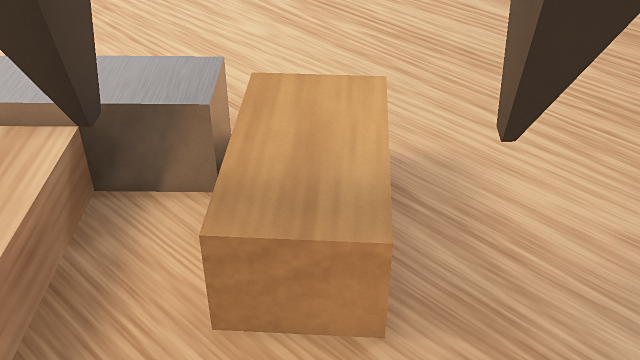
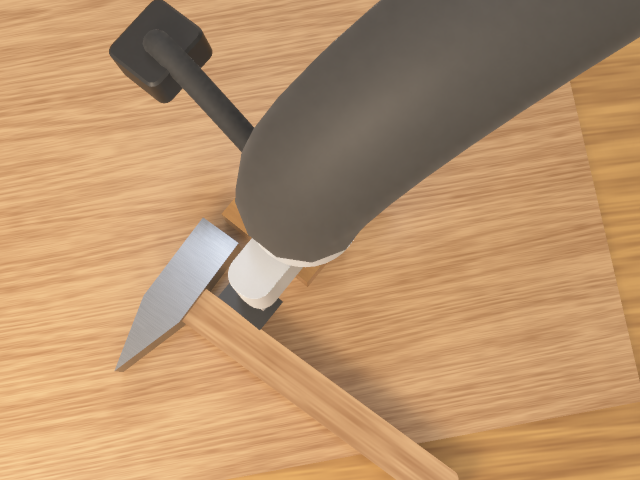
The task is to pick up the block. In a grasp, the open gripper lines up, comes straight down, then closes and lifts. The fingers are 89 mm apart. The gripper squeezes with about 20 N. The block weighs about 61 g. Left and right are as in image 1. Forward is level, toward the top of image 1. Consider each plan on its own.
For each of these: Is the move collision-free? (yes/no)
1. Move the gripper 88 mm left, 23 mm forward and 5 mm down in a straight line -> yes
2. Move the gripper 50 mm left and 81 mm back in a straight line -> yes
